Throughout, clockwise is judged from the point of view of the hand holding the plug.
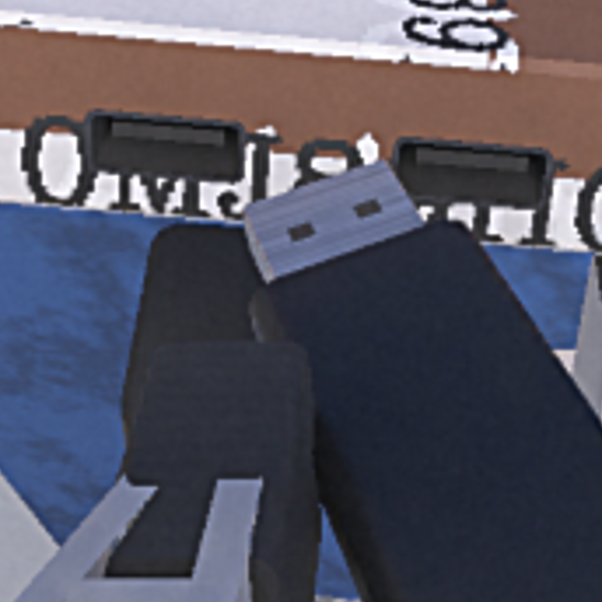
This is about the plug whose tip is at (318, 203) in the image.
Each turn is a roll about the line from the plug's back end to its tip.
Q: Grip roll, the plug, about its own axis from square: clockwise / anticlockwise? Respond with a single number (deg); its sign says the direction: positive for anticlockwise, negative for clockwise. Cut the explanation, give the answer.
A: 6.7
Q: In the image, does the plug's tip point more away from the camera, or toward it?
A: away
